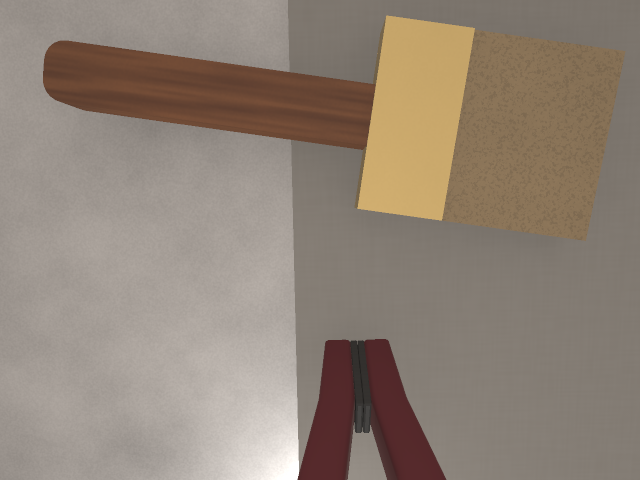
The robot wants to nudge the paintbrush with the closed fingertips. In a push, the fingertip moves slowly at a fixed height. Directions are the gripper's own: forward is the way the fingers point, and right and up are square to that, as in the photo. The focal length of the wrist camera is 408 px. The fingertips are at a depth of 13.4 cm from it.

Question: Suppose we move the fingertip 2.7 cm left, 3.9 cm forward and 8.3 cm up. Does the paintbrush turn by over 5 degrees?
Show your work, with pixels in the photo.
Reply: The push goes from (356, 353) to (264, 64).
In the photo, it goes mostly up.
The center of mass is at (386, 121).
The push's line passes left of the center of mass.
Pushing up, left of the center of mass, turns it clockwise.
Answer: Yes.

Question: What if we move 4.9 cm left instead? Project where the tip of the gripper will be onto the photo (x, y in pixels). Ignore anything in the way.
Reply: (207, 355)
